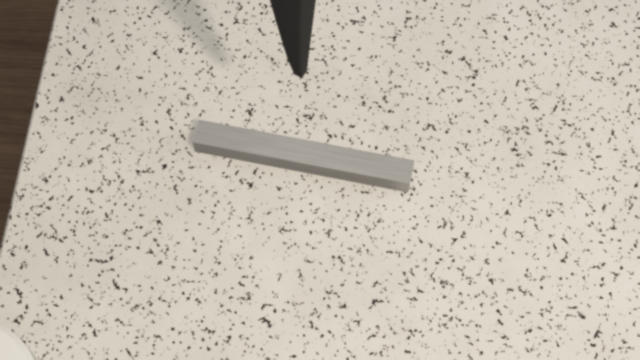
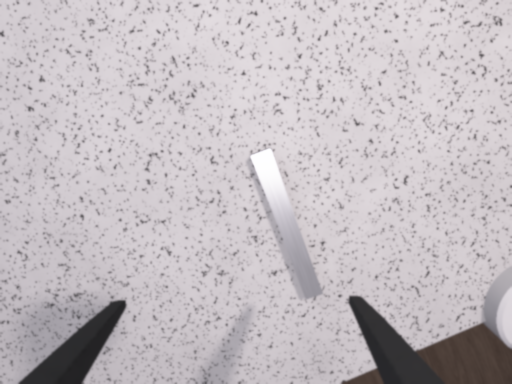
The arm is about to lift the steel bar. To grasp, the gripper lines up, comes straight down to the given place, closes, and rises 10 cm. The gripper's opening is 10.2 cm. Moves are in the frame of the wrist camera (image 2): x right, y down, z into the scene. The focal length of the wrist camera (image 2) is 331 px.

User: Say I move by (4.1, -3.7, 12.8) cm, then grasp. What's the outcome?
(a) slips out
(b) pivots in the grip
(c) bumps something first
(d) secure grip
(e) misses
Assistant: d

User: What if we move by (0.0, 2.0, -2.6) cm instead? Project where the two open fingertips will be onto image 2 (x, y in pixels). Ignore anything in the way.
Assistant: (99, 379) and (367, 374)

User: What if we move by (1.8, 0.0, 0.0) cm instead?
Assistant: (166, 303) and (388, 299)

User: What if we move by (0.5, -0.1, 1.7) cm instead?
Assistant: (148, 290) and (348, 286)

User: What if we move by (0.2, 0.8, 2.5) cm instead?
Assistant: (147, 303) and (338, 299)
